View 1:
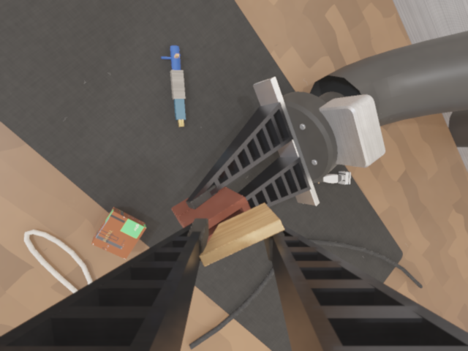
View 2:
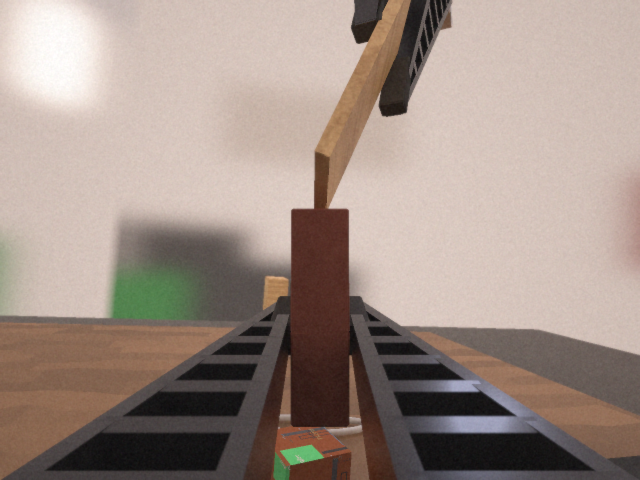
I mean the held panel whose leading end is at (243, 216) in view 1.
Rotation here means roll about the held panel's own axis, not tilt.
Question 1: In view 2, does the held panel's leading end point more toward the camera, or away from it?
Toward

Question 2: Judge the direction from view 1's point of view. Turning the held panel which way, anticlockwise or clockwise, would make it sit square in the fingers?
Clockwise

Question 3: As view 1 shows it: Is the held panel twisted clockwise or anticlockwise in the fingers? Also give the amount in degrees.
25.0° anticlockwise

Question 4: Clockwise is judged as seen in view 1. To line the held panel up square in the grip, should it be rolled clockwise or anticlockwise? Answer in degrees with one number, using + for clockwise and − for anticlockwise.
25.0

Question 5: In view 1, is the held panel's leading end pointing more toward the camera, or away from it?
Away

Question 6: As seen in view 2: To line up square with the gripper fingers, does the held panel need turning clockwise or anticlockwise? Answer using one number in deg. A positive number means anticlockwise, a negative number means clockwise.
25.0
